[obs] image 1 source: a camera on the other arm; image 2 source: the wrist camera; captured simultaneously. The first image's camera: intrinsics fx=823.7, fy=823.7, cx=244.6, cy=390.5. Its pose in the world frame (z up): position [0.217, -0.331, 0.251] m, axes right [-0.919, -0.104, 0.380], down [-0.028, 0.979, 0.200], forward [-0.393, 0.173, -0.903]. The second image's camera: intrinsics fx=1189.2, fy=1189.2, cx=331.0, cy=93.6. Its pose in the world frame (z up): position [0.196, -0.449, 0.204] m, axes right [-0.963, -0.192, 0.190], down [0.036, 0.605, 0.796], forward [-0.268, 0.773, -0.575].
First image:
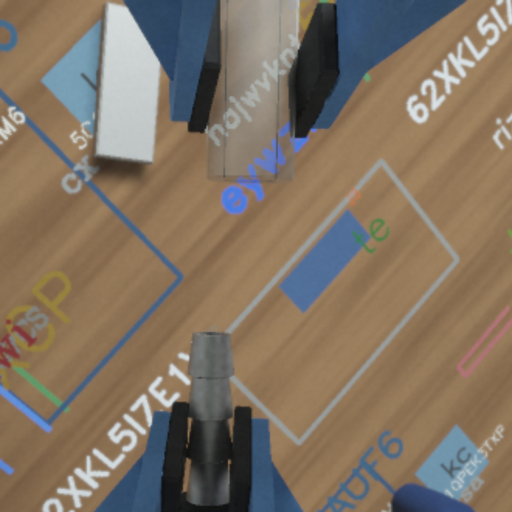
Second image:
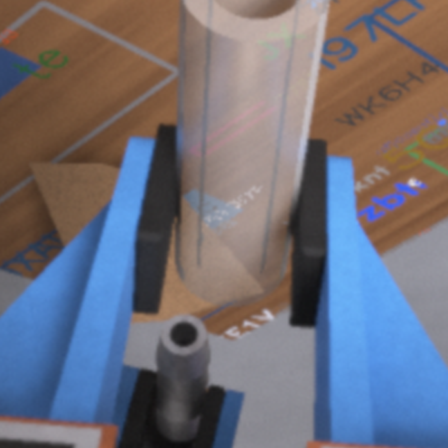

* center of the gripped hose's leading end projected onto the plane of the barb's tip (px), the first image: [246, 334]
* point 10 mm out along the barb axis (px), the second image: [185, 293]
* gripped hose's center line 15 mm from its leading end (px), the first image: [252, 64]
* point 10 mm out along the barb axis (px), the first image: [212, 262]
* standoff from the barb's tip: 0.0211 m
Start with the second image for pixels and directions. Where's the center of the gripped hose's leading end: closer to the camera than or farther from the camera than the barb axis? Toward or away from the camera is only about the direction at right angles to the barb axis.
closer
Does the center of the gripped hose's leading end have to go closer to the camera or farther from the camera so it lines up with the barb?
farther
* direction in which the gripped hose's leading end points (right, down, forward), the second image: [-0.11, 0.62, 0.78]
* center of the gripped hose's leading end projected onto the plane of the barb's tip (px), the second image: [223, 348]
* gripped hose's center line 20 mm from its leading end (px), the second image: [241, 147]
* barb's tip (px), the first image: [211, 333]
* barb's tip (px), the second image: [183, 334]
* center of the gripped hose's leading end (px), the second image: [231, 258]
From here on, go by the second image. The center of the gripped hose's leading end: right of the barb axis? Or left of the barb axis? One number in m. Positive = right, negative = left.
0.0048
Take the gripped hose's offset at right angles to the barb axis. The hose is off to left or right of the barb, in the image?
Right
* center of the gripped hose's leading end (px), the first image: [250, 180]
